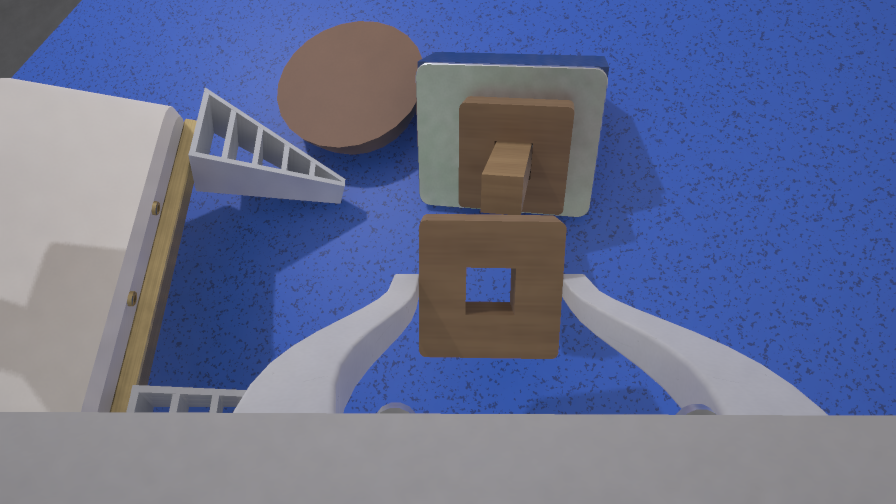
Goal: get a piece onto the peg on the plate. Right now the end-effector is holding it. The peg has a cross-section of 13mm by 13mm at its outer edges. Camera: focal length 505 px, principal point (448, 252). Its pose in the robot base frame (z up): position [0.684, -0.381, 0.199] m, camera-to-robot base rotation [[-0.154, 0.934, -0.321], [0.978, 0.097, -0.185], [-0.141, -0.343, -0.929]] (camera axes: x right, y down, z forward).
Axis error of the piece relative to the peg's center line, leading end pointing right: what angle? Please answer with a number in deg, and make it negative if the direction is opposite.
-7
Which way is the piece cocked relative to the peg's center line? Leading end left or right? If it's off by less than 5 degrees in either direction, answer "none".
Left
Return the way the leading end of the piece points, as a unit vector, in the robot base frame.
[-0.53, -0.19, -0.83]
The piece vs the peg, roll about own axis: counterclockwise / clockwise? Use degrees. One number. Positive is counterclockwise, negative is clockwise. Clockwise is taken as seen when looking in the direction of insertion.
1
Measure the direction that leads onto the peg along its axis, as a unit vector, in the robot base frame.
[-0.74, 0.00, -0.67]
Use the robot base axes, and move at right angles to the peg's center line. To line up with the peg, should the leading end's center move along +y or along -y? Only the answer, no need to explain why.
+y
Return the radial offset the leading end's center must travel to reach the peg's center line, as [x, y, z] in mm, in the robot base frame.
[-14.9, 1.4, 16.6]
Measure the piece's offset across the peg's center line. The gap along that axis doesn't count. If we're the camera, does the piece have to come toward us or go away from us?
toward us
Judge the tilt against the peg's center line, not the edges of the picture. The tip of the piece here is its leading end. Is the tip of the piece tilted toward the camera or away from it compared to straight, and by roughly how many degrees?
Away from the camera, 18°
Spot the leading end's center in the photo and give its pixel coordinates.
(487, 280)
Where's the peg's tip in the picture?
(501, 195)
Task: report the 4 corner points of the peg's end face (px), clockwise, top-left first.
(481, 174), (523, 177), (520, 215), (480, 212)
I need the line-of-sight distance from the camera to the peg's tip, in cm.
16.2 cm
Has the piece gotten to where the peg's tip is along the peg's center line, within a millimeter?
No
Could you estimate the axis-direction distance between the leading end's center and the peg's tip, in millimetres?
15.4 mm
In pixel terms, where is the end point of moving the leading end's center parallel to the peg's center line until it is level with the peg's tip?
(494, 256)
